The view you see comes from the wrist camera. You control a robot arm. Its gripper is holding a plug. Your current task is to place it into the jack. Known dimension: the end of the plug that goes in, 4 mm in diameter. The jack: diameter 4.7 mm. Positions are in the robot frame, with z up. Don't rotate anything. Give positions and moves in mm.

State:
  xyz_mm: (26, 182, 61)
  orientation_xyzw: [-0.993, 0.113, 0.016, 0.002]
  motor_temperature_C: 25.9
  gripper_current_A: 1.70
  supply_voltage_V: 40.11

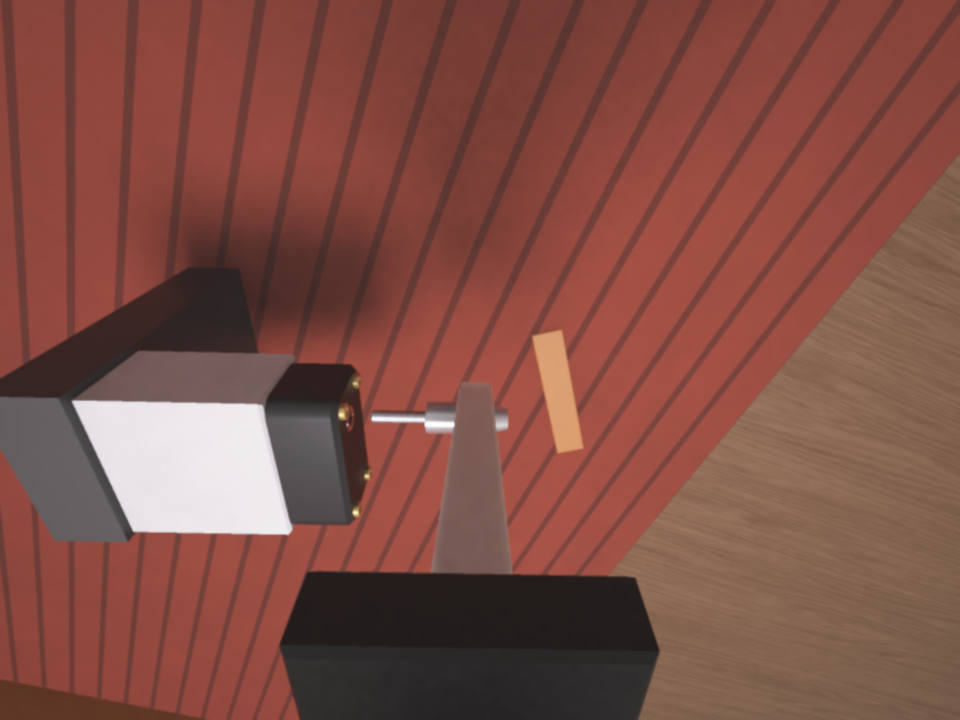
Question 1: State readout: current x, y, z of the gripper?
(26, 182, 61)
